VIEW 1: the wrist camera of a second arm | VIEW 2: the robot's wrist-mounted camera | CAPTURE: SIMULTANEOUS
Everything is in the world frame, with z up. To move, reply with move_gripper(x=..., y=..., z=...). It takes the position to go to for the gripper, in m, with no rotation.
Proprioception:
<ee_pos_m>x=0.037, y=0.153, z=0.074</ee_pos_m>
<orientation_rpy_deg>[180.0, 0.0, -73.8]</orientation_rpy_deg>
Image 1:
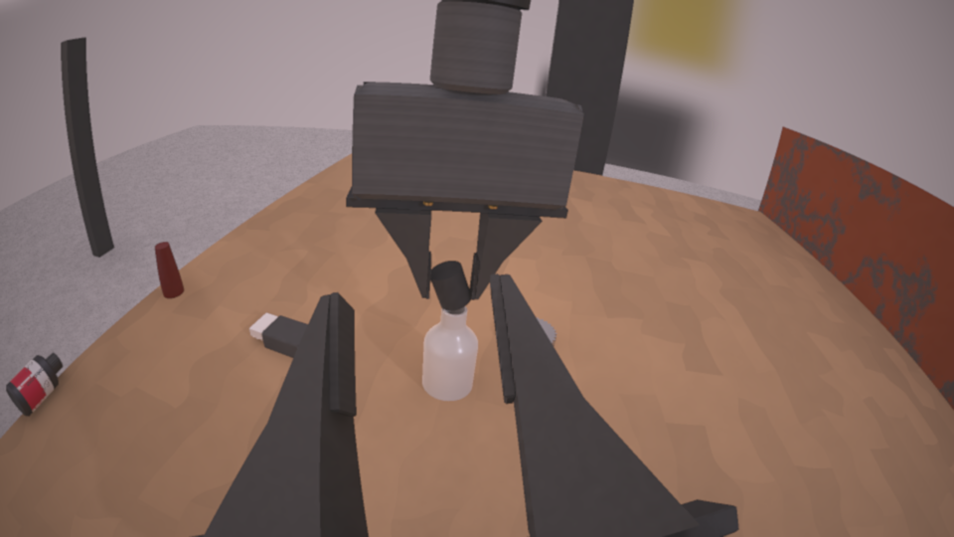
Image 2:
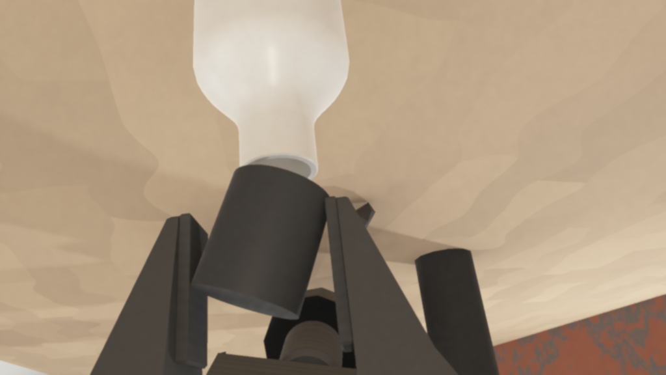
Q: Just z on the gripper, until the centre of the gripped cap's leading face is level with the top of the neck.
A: move_gripper(x=0.037, y=0.153, z=0.069)
